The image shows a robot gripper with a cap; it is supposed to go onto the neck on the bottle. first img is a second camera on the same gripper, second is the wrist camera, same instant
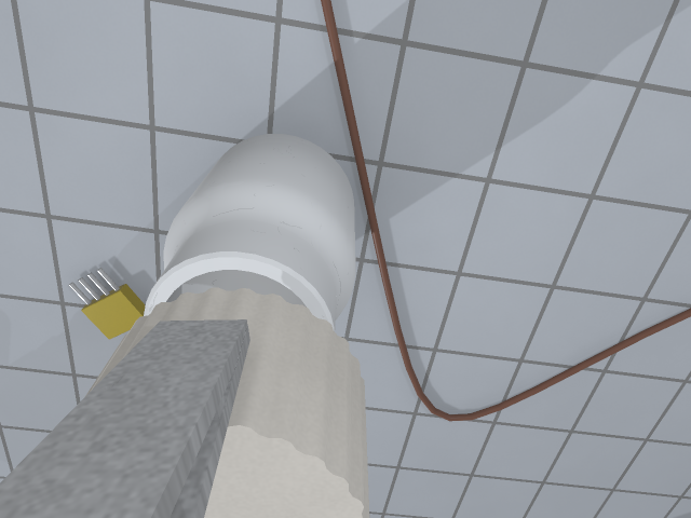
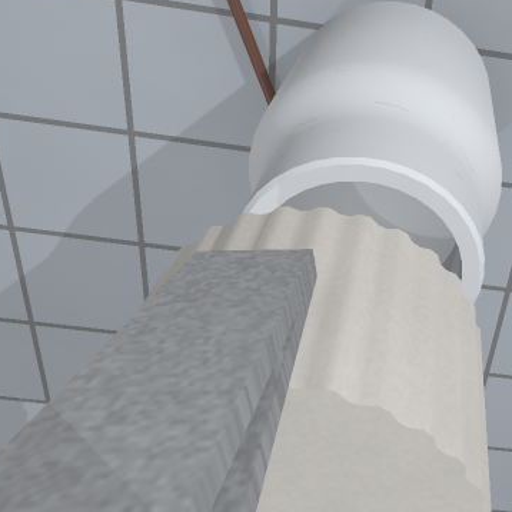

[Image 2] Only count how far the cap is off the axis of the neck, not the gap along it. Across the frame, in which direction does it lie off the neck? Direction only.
left
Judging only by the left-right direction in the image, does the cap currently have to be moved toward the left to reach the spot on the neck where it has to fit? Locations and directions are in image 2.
No
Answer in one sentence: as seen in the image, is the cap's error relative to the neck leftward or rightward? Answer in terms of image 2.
Its error is leftward.
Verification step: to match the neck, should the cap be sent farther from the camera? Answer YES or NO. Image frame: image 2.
NO
